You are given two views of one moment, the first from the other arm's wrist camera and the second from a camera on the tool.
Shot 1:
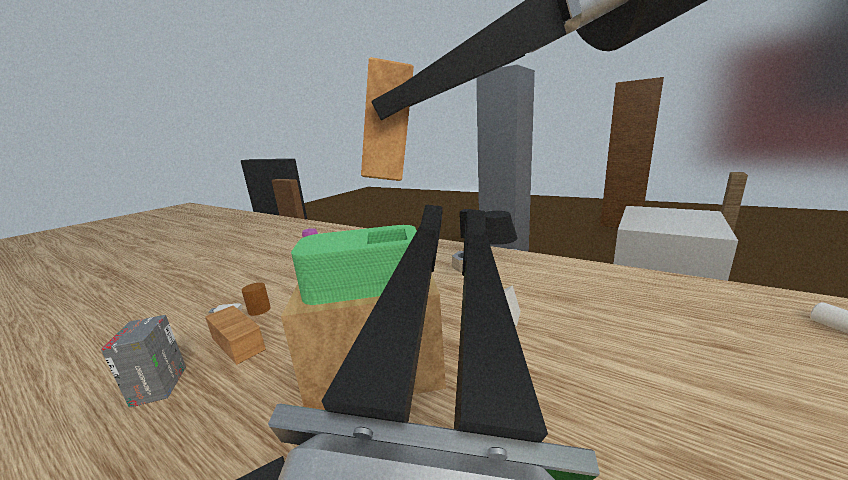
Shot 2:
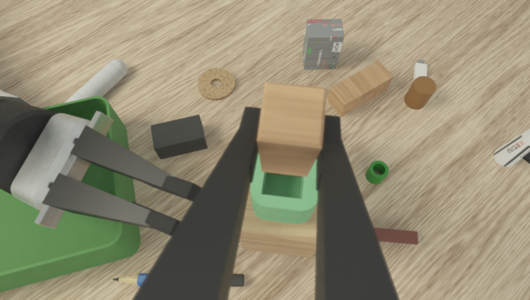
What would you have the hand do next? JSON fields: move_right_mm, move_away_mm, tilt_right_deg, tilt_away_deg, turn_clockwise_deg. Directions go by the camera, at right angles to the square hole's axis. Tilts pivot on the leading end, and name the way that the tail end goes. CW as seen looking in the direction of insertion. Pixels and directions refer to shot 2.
{"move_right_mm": -0.1, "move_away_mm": 0.9, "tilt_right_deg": -1, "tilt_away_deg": 12, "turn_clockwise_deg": 0}
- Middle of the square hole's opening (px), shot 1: (386, 235)
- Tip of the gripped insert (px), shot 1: (381, 176)
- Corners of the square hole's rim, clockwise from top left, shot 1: (367, 232), (404, 228), (407, 239), (367, 244)
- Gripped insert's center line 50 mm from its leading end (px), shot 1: (388, 92)
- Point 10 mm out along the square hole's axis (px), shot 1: (385, 221)
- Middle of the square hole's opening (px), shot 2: (283, 177)
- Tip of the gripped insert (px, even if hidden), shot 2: (286, 153)
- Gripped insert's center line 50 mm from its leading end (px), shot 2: (291, 125)
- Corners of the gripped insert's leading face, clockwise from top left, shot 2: (269, 131), (308, 136), (304, 175), (264, 170)
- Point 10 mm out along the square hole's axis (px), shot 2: (284, 171)
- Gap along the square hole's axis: 40 mm
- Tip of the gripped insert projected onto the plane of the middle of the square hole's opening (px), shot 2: (283, 178)
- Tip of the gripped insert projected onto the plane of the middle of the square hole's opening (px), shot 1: (388, 235)
